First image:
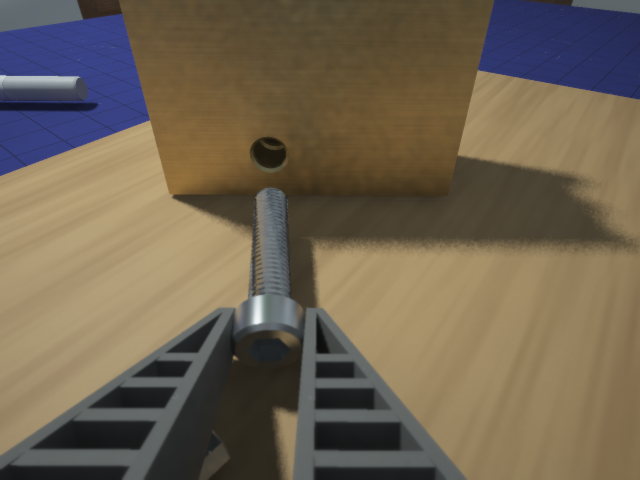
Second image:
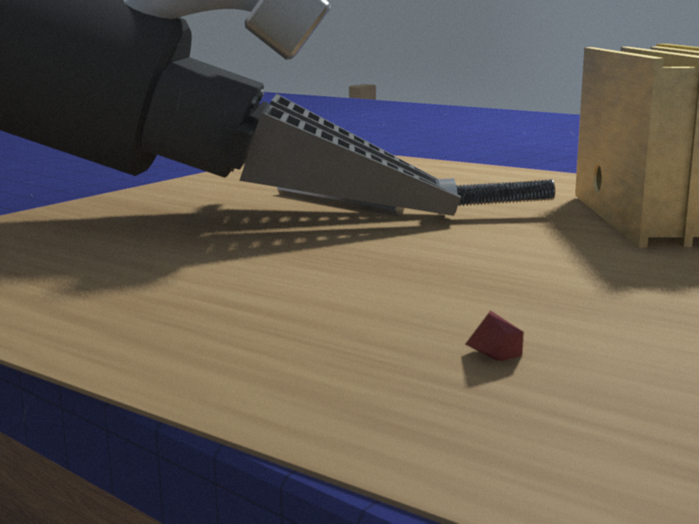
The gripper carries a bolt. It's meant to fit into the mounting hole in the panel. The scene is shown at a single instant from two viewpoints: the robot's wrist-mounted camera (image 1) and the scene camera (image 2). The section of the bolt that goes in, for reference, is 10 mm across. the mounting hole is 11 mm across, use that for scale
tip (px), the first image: (271, 200)
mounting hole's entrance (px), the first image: (269, 155)
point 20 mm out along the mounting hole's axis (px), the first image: (262, 186)
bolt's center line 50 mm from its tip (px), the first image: (269, 340)
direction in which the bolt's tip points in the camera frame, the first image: [-0.08, -0.65, 0.76]
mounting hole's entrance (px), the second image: (597, 178)
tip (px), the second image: (552, 189)
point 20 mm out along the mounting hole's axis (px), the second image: (552, 178)
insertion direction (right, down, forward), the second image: [1.00, -0.01, 0.00]
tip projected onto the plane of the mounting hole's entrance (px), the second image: (598, 189)
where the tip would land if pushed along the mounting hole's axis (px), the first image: (277, 167)

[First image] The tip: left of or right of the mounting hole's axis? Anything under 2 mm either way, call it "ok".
right

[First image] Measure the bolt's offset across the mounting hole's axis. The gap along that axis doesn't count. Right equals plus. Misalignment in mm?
3.3 mm

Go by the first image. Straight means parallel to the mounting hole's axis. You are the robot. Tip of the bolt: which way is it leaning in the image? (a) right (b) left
b

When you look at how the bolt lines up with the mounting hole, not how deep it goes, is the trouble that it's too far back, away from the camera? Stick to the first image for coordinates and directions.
Yes

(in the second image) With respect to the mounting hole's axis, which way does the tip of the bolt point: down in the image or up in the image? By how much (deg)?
up, 3 degrees

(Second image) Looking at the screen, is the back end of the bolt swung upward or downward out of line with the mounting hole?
downward

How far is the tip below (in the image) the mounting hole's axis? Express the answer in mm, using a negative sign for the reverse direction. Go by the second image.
5.0

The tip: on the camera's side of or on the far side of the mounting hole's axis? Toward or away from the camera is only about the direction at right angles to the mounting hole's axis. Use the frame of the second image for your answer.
camera's side

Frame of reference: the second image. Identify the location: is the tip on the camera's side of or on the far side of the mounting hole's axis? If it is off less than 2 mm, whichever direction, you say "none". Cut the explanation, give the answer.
none
